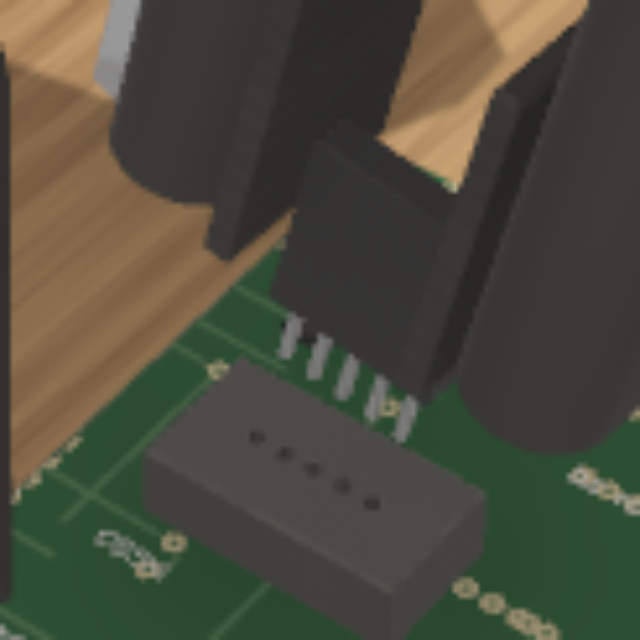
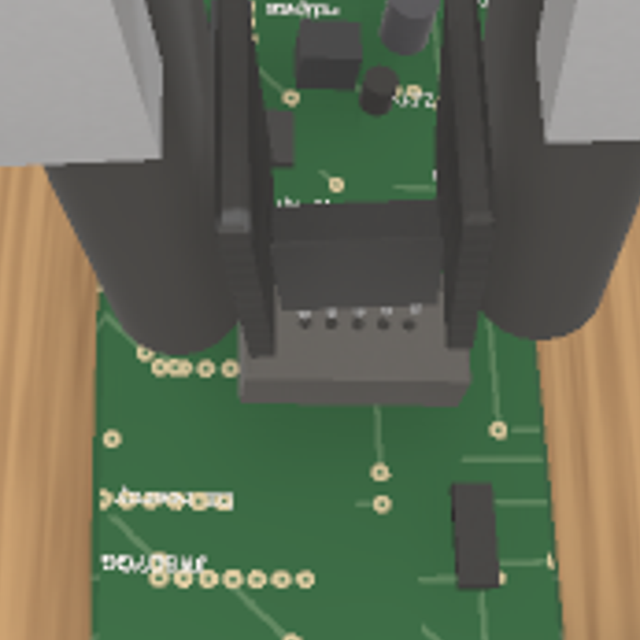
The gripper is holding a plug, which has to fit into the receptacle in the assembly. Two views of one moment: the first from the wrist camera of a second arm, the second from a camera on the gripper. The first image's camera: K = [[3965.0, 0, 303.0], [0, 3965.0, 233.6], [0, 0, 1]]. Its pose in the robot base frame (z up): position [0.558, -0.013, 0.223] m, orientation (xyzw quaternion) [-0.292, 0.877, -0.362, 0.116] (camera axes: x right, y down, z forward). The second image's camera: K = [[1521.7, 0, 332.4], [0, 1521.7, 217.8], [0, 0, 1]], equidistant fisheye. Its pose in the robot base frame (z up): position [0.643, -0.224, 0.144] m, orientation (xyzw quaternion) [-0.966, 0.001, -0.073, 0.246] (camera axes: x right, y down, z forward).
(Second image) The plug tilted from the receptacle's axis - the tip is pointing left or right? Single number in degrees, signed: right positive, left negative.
+7
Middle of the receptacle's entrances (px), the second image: (357, 323)

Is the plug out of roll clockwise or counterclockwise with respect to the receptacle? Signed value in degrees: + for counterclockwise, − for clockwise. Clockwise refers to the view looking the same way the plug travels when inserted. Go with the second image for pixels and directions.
0

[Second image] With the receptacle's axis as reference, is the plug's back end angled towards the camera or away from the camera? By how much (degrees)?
9° towards

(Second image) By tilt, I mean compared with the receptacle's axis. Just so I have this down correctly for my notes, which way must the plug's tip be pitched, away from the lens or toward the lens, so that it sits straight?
Toward
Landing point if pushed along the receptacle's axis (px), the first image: (341, 458)
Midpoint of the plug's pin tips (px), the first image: (342, 394)
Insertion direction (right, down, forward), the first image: [-0.01, 0.70, 0.71]
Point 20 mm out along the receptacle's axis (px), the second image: (394, 224)
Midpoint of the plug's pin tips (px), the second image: (359, 311)
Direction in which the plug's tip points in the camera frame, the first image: [-0.21, 0.67, 0.71]

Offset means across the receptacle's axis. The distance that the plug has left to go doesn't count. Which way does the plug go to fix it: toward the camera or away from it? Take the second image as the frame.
Away from the camera, 2.1 mm.
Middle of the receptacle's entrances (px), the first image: (314, 468)
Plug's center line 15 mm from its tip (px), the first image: (390, 250)
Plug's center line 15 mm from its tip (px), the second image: (357, 252)
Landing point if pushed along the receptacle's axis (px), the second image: (348, 341)

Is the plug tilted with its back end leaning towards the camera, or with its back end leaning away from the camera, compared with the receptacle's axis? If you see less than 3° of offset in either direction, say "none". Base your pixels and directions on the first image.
none

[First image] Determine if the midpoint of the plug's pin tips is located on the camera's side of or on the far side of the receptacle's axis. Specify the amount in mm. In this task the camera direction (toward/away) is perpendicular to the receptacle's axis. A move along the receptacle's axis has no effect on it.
1.0 mm to the far side

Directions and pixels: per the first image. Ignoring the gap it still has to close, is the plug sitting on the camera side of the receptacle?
No

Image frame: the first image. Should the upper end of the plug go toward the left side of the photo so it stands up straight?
Yes

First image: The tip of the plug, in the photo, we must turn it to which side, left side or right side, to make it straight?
right
